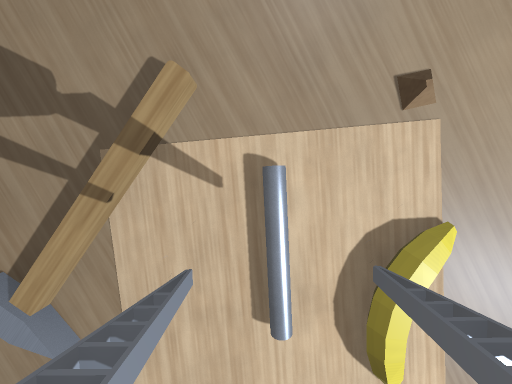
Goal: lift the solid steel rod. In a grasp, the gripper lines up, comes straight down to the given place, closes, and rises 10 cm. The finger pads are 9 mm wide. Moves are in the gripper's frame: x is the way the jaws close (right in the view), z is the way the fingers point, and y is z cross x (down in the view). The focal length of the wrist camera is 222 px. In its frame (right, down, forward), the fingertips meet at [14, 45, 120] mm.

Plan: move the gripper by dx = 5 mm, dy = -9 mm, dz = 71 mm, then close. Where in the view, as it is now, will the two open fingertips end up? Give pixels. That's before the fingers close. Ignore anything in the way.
[223, 228] and [337, 225]

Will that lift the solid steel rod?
Yes

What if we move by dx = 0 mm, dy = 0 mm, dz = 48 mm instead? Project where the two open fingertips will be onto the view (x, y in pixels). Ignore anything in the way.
[211, 247] and [340, 245]

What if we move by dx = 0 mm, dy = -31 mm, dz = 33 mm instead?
[205, 209] and [348, 206]
